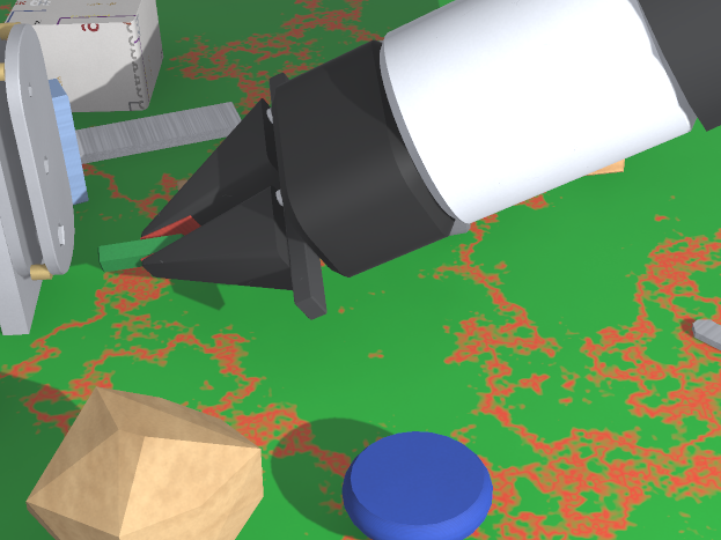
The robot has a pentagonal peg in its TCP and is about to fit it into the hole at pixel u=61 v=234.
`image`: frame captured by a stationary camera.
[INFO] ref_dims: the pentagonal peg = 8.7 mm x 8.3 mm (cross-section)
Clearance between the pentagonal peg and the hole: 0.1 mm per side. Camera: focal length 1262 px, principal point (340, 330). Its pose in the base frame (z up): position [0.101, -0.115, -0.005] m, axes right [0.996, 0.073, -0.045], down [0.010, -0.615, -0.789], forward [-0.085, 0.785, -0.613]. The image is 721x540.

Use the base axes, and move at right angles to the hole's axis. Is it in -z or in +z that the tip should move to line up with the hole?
+z

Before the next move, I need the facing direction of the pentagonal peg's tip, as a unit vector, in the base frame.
[-0.99, -0.11, -0.11]

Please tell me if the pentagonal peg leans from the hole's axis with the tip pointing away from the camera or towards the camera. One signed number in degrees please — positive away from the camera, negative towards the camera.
3

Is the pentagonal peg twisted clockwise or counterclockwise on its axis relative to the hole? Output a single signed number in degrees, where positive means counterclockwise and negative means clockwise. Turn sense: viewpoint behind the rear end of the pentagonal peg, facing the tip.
16

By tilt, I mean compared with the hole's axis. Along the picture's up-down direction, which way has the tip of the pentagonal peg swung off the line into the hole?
Downward

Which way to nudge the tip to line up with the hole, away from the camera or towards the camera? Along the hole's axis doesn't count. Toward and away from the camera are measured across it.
towards

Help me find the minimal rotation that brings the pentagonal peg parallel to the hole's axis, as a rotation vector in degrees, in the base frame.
[-1, 6, 0]

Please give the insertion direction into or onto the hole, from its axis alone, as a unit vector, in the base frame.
[-0.99, -0.12, 0.00]

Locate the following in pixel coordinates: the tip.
(100, 258)

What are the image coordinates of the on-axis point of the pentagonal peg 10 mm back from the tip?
(131, 253)

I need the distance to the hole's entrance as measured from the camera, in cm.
41.1 cm

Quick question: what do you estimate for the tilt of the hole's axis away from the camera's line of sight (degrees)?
78

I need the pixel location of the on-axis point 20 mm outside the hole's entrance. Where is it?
(124, 230)

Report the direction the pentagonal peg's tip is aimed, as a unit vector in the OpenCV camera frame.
[-0.99, 0.15, 0.06]

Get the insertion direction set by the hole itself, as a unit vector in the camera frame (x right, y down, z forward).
[-1.00, 0.06, -0.01]

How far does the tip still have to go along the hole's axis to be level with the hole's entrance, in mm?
11.1 mm

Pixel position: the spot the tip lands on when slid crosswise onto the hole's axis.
(96, 232)

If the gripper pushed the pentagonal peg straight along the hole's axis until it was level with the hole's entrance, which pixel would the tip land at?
(66, 260)
